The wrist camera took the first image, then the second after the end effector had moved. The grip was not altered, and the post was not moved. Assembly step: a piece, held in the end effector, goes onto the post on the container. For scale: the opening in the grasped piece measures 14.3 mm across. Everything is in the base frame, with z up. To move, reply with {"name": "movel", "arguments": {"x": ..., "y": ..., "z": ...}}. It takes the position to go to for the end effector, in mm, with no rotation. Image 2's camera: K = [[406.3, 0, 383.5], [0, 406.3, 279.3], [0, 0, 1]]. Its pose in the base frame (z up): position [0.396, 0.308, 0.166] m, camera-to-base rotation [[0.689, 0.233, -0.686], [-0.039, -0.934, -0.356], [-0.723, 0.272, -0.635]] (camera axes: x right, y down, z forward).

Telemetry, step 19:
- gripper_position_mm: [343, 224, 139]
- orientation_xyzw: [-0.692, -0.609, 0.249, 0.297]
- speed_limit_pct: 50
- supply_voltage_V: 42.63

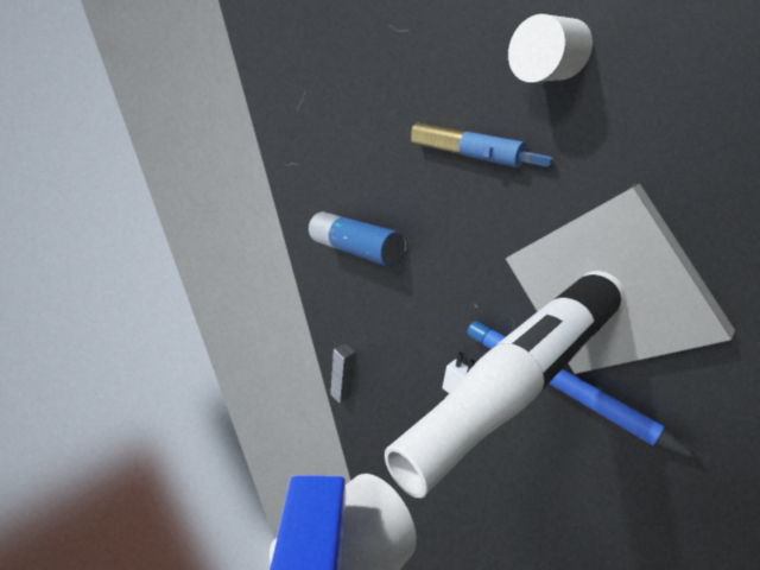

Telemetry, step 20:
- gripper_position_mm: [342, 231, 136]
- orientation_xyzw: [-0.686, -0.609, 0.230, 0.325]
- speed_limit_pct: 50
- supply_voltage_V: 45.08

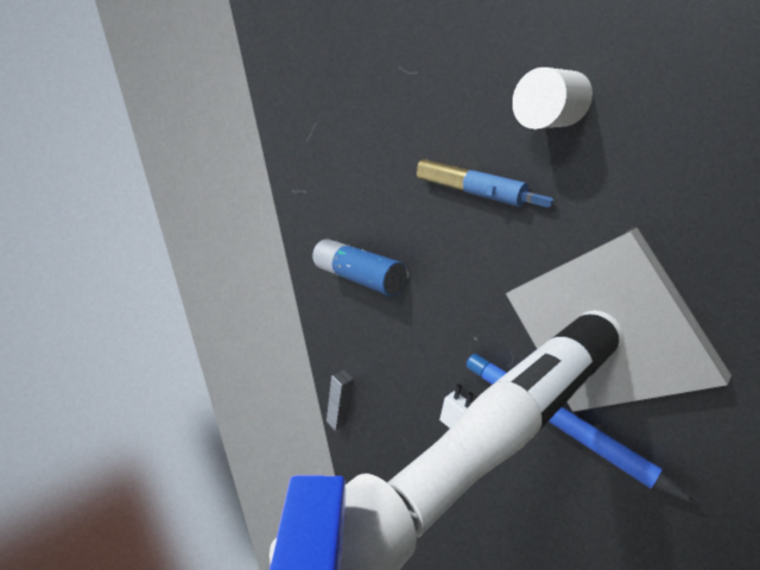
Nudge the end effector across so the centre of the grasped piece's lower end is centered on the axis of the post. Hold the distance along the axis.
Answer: {"name": "movel", "arguments": {"x": 344, "y": 231, "z": 136}}
